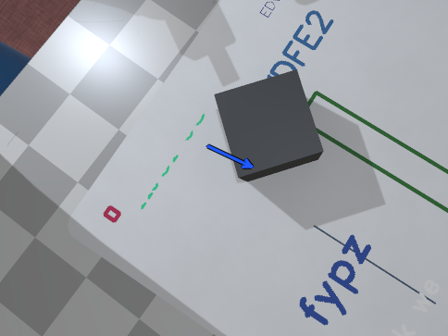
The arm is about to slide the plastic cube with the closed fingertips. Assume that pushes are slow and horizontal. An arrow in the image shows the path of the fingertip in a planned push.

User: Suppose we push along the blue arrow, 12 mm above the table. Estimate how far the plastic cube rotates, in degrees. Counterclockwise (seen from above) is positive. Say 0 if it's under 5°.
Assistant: 19

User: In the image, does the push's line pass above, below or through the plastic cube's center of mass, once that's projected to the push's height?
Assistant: Below it

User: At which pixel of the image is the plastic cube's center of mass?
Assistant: (270, 129)

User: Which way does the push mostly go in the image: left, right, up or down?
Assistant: right

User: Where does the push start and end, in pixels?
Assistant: From (208, 146) to (251, 166)
